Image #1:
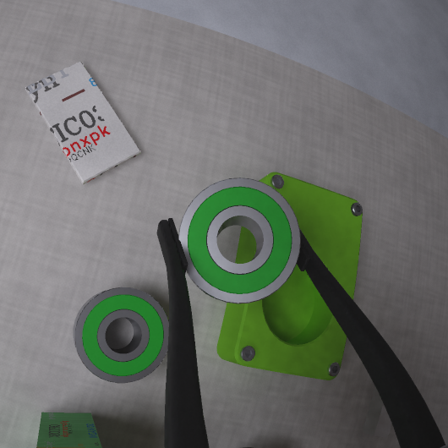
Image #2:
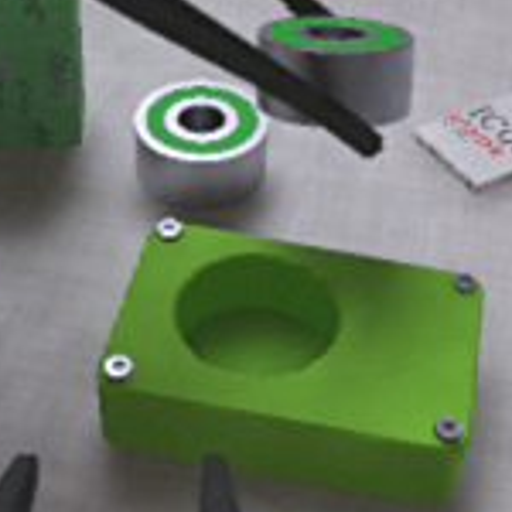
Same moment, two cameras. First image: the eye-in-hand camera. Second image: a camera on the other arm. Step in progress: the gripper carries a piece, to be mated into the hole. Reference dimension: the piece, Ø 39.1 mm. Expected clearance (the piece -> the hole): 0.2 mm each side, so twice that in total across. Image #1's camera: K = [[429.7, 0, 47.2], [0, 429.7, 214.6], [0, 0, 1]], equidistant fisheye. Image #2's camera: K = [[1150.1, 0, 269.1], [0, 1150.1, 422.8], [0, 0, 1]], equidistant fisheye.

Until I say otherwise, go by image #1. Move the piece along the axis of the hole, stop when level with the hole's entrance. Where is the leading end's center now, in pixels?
(208,255)

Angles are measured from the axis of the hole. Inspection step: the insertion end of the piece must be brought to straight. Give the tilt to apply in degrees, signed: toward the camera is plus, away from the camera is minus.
19.5°

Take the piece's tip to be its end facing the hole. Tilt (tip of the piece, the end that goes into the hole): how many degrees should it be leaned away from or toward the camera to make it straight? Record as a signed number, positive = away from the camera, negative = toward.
-19.5°

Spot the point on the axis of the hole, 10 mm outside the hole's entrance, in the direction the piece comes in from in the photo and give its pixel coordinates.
(313,298)

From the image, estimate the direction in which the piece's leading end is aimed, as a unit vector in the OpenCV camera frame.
[0.35, 0.18, 0.92]

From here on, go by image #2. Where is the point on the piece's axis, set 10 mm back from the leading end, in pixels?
(334,66)

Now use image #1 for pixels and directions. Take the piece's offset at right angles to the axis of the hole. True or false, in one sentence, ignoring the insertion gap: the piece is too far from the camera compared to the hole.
False, it is not too far from the camera.

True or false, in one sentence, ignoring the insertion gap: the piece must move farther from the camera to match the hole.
True, it must move farther from the camera.

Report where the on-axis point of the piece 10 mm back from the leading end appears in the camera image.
(238,242)

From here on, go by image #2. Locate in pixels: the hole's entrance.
(257,312)

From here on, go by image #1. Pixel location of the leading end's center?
(236,246)

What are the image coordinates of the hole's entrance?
(301,299)

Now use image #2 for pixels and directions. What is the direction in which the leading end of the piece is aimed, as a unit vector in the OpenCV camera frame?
[-0.02, 0.84, 0.55]

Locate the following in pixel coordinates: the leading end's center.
(333,104)

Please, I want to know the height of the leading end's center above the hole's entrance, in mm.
29

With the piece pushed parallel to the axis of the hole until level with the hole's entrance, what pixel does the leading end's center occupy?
(322,190)

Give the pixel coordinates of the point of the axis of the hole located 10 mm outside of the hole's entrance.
(259,283)

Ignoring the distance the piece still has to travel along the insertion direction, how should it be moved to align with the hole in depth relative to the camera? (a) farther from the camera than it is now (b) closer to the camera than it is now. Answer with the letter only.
b

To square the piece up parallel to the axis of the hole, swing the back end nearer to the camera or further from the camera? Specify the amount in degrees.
19.2 degrees nearer

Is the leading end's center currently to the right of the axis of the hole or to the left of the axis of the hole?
Right

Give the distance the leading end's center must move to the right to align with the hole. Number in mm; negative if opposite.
-13

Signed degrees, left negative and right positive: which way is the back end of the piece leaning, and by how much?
-3.6°
